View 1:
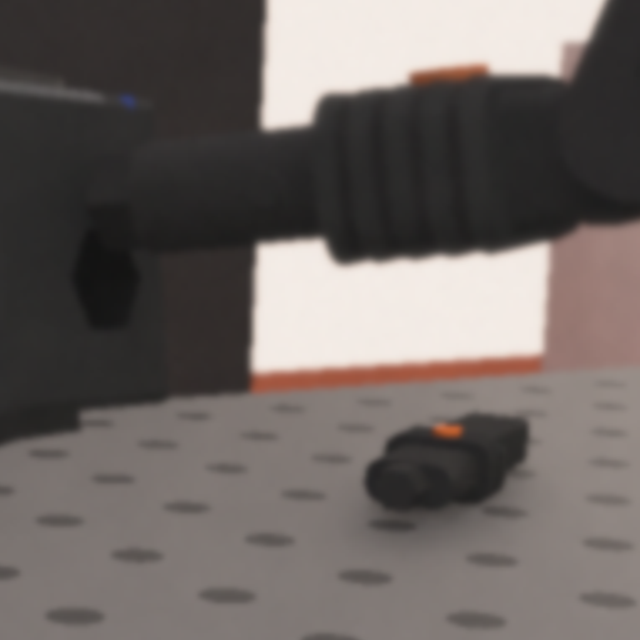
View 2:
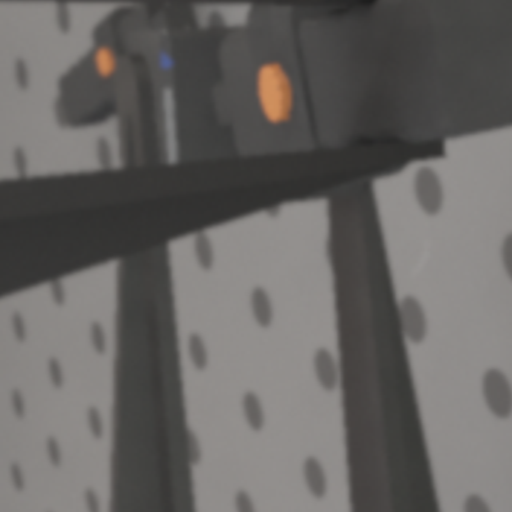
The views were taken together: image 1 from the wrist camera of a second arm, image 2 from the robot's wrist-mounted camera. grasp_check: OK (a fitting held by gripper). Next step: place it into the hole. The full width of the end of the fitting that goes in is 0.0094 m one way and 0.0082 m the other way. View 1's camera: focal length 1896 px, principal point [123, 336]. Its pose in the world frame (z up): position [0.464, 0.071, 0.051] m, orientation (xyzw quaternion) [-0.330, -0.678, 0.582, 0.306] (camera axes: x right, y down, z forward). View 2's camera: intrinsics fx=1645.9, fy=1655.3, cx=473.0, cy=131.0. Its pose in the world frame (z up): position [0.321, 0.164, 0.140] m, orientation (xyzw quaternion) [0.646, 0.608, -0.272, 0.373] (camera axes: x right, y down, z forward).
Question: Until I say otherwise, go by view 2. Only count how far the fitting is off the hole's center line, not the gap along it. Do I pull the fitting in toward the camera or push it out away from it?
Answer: Push it out away from the camera, 6.4 mm.
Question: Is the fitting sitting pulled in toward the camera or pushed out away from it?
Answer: Pulled in toward the camera, 6.4 mm.
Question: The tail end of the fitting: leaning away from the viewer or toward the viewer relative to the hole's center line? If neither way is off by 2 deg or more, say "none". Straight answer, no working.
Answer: none
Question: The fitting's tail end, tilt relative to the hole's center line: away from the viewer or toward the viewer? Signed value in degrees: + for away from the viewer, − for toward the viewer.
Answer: -1
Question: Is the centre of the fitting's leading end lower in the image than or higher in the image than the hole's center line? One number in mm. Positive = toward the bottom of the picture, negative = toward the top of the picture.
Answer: 1.2
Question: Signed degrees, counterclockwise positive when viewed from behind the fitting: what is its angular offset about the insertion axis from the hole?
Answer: +6
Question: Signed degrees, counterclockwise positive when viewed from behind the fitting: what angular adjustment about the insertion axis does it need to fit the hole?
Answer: -6
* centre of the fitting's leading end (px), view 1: [114, 202]
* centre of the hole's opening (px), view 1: [106, 279]
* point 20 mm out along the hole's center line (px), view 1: [306, 263]
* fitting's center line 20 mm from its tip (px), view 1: [327, 180]
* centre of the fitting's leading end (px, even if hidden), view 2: [244, 100]
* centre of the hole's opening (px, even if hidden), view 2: [286, 93]
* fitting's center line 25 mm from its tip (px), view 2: [313, 86]
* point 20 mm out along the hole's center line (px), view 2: [345, 96]
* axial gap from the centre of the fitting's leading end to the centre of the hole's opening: 1.5 mm
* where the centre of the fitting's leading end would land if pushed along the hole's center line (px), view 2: [240, 100]
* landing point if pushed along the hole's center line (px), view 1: [99, 203]
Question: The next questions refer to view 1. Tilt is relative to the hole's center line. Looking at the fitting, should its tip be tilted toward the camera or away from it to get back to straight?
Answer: away
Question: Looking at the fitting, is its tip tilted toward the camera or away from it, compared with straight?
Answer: toward
